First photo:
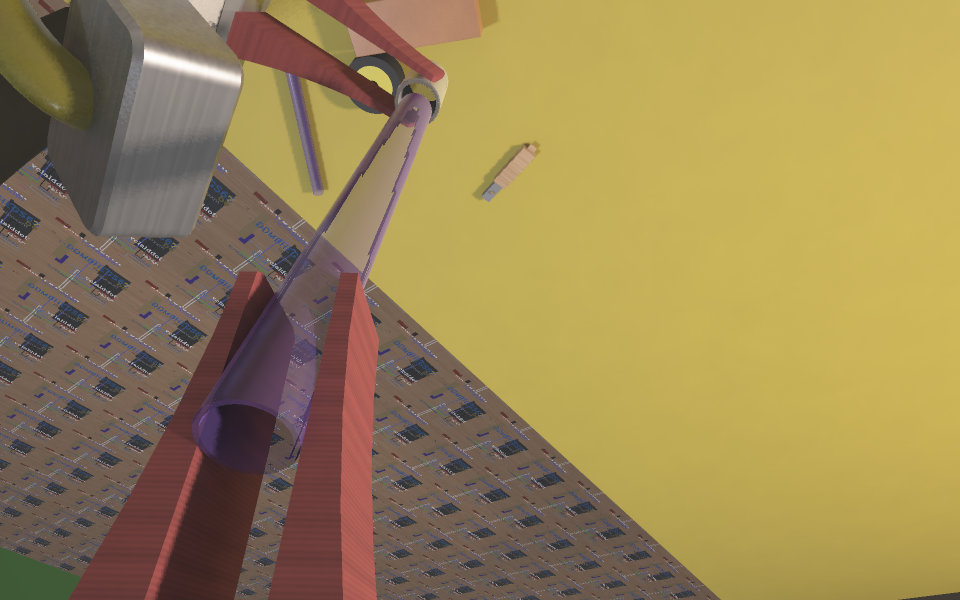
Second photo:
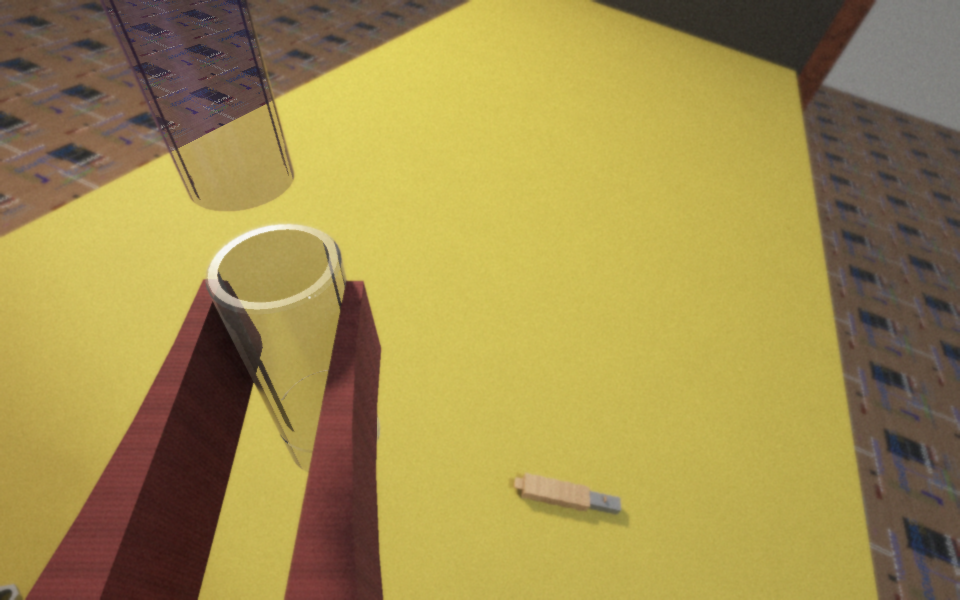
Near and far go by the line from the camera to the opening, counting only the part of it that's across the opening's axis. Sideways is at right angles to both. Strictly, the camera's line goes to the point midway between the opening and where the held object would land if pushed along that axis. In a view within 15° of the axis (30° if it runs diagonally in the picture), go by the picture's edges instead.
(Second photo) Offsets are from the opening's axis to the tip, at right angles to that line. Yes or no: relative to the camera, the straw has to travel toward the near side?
Yes
